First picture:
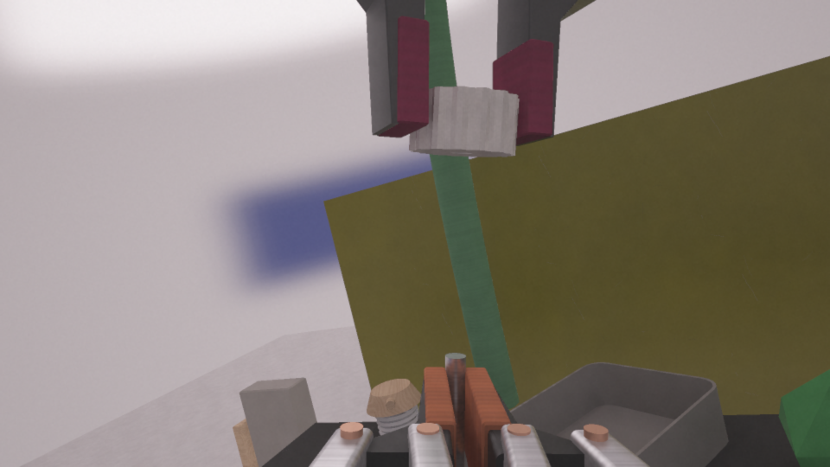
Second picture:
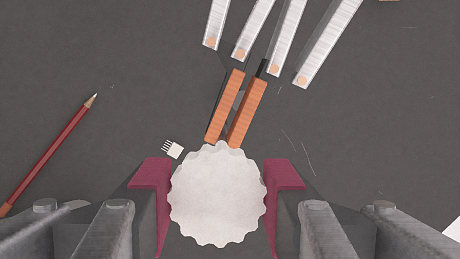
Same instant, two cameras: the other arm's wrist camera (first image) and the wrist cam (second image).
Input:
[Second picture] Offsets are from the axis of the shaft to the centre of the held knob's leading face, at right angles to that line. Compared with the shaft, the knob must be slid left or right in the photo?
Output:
Right

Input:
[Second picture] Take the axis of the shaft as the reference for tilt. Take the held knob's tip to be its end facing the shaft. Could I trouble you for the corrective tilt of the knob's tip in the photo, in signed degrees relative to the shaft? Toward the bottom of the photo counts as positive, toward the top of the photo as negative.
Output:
-5°
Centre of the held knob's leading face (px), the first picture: (461, 153)
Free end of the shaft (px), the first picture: (455, 355)
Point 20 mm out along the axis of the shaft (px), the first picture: (456, 287)
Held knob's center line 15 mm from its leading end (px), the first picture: (464, 100)
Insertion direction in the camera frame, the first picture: [-0.01, 1.00, 0.03]
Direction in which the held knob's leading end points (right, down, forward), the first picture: [-0.05, 0.99, 0.11]
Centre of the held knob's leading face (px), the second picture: (217, 186)
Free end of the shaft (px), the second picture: (221, 146)
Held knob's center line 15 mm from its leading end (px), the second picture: (217, 198)
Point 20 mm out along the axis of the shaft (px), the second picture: (221, 156)
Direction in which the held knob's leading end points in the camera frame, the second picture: [-0.02, -0.09, 1.00]
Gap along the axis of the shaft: 59 mm
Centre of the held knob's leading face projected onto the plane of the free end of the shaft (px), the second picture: (218, 147)
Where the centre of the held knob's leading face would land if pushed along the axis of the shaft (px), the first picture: (459, 354)
